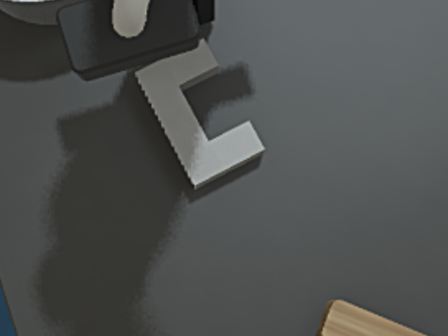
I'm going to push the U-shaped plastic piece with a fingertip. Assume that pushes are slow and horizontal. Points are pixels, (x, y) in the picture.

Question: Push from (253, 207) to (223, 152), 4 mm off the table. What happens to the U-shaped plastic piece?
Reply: It slides along with almost no turn.
